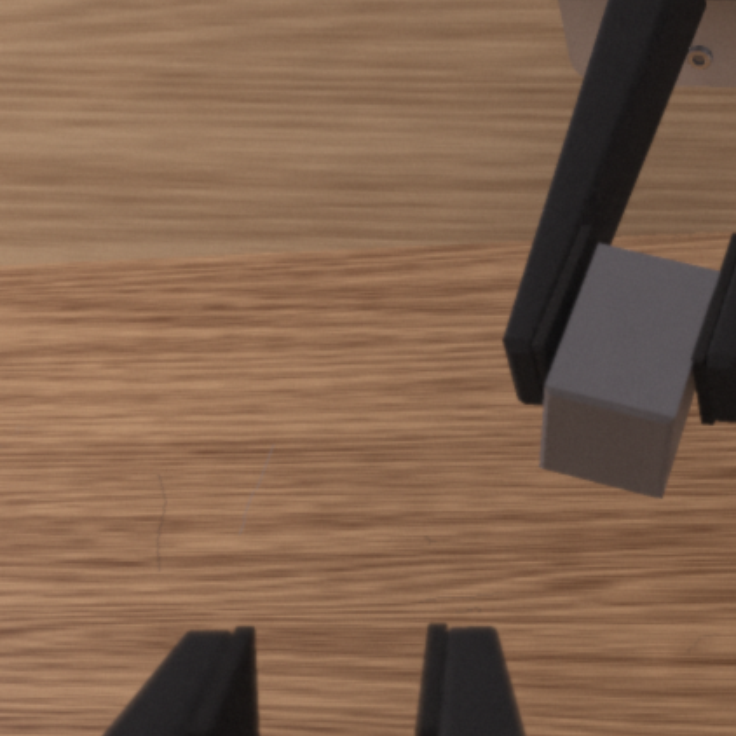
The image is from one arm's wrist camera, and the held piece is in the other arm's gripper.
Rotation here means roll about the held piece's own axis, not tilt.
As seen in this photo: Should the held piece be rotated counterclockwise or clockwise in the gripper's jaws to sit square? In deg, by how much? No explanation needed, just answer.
Counterclockwise, 13 degrees
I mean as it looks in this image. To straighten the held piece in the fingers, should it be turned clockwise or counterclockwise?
Counterclockwise
